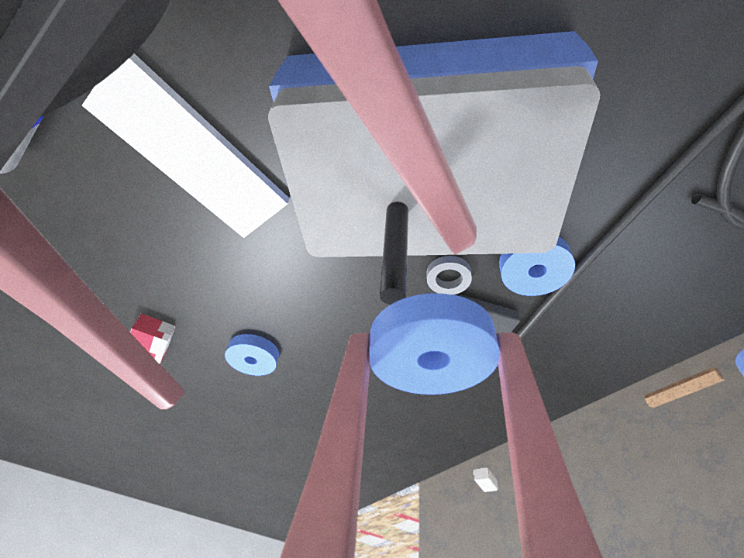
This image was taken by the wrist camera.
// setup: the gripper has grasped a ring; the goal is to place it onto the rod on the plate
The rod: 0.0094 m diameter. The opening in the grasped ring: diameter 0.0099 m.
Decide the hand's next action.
Swing the ring's rear end 3 degrees left and 4 degrees to the far side, pivoting on its leading end. Move the ring 13.0 mm left and 4.3 mm to the far side. Then slide it straight on.
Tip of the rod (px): (392, 296)
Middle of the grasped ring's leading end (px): (431, 334)
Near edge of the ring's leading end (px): (434, 292)
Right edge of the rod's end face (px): (406, 297)
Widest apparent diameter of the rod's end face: 27 px
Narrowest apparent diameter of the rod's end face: 17 px

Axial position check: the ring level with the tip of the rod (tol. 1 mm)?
No
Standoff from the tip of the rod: 18.5 mm
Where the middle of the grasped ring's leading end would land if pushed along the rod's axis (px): (430, 289)
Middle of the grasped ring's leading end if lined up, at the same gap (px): (390, 340)
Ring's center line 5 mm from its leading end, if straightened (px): (431, 348)
